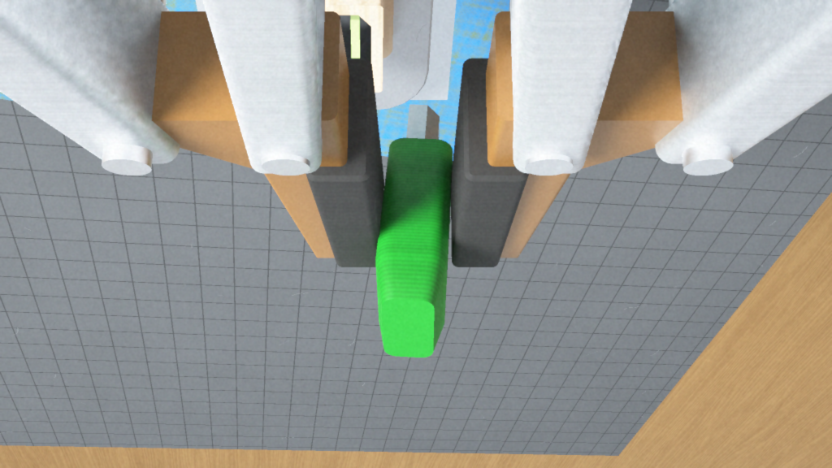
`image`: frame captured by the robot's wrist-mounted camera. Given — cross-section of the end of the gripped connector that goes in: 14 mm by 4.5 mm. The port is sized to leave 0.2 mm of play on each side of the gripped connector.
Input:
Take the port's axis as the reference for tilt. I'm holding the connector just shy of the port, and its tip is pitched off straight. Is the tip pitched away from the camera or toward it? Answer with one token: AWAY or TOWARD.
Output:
AWAY
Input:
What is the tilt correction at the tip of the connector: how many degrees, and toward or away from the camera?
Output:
4.8° toward the camera
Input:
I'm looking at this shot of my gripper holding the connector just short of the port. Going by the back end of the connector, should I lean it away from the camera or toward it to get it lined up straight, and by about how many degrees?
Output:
Away from the camera, 4.8°
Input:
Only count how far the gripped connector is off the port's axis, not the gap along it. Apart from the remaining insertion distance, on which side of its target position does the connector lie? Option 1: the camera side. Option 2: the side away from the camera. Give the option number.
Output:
2
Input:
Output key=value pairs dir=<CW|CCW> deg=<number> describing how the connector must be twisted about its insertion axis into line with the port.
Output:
dir=CW deg=2.2
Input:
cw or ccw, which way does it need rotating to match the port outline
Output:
cw
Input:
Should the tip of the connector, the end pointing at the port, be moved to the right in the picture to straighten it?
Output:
No
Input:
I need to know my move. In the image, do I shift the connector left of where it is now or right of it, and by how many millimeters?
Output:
Left of it, 10.2 mm
